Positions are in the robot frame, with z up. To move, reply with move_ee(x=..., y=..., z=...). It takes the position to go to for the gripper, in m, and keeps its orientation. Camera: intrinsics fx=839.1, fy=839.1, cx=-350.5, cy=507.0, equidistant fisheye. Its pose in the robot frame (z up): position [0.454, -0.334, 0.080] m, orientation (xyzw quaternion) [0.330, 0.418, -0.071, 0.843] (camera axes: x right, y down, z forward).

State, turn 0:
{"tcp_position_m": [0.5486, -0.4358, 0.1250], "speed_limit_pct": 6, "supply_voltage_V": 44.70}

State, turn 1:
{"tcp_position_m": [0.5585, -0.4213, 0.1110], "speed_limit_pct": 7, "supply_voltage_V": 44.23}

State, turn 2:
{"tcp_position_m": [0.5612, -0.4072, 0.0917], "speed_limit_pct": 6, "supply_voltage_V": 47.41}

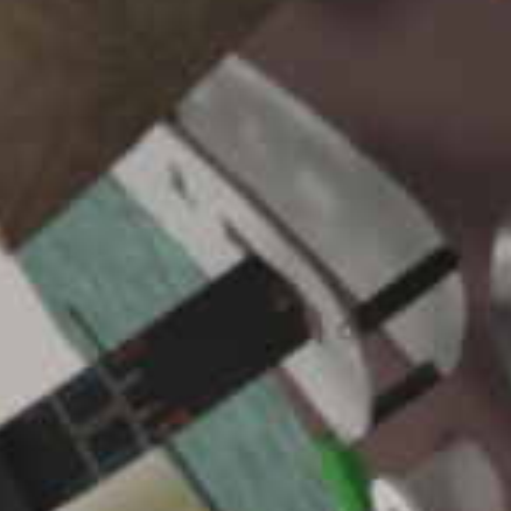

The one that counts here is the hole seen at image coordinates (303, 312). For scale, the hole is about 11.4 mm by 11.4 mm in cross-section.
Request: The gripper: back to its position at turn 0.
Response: move_ee(x=0.5486, y=-0.4358, z=0.1250)

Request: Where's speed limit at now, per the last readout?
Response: 6%

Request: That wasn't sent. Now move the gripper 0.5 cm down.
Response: move_ee(x=0.5612, y=-0.4072, z=0.0867)
